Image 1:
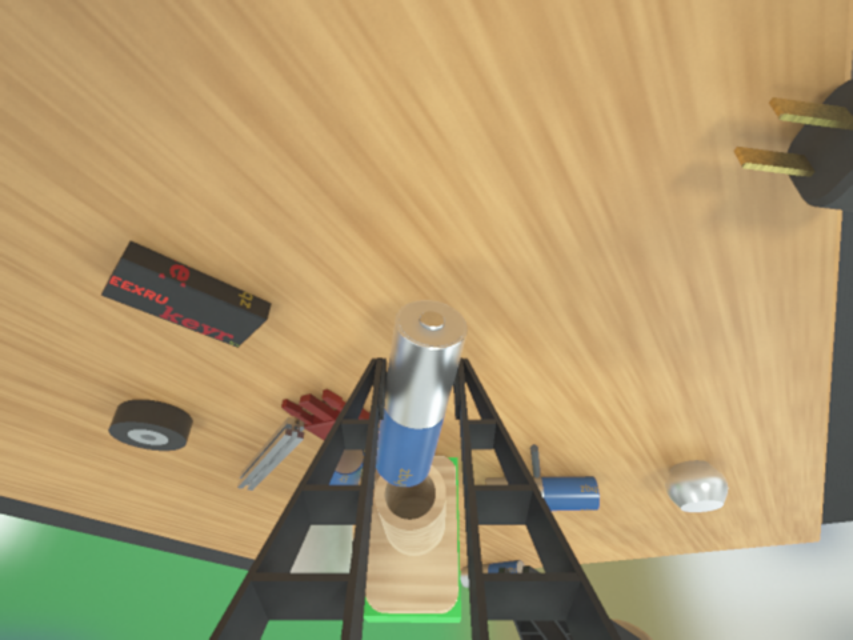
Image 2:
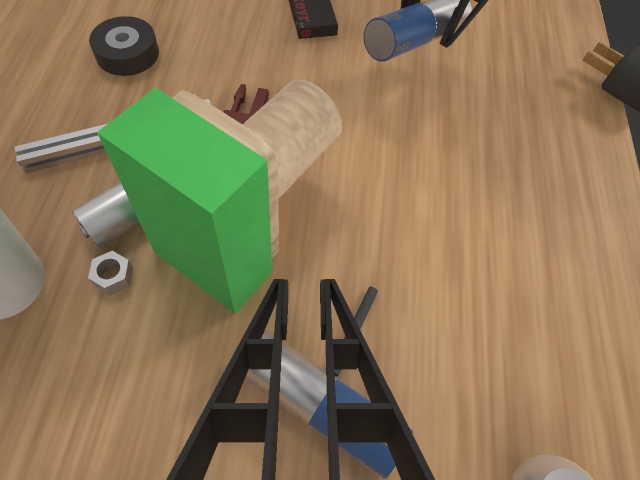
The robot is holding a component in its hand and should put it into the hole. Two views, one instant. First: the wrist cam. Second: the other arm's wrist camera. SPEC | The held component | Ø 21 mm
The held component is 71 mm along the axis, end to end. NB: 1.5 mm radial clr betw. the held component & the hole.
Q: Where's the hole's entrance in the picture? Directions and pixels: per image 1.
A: (410, 493)
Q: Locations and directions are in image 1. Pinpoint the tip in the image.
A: (403, 462)
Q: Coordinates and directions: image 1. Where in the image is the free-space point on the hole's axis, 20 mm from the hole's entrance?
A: (408, 478)
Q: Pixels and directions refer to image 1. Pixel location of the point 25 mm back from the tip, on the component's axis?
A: (411, 420)
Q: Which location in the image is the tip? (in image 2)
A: (379, 40)
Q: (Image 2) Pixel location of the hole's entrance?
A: (312, 111)
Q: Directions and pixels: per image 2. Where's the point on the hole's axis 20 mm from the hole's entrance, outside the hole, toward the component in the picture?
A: (337, 87)
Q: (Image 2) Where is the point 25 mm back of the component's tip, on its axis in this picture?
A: (408, 28)
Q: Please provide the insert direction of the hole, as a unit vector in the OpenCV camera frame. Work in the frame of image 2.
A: [-0.60, 0.68, -0.41]
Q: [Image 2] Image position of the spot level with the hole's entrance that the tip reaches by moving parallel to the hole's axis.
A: (313, 102)
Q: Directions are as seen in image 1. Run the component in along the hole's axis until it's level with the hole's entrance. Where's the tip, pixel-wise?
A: (410, 505)
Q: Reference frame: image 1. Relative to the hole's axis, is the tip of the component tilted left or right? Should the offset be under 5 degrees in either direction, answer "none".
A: Left
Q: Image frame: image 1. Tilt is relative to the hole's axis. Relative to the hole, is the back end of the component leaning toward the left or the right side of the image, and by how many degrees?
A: Toward the right side, 12 degrees
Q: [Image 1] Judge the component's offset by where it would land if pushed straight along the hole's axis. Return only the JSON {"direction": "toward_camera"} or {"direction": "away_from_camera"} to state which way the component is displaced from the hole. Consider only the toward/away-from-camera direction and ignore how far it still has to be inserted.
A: {"direction": "toward_camera"}
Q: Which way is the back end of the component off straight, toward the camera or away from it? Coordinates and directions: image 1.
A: Away from the camera, by 11°.
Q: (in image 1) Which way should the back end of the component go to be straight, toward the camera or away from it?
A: Toward the camera, by 11°.
